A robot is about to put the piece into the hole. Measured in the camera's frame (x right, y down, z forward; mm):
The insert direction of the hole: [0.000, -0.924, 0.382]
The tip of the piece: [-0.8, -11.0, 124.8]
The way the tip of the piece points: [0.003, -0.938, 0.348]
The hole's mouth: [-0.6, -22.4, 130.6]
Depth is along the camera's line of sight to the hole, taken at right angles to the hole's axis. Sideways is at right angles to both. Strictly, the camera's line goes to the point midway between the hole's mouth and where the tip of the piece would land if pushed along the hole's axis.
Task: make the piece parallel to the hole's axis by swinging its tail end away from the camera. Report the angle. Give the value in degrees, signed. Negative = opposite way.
-2
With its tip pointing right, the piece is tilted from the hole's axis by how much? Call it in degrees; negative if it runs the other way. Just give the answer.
0
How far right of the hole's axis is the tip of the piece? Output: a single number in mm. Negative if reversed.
-0.2
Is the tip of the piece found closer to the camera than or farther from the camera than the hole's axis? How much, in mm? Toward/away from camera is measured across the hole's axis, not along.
closer, 1.0 mm
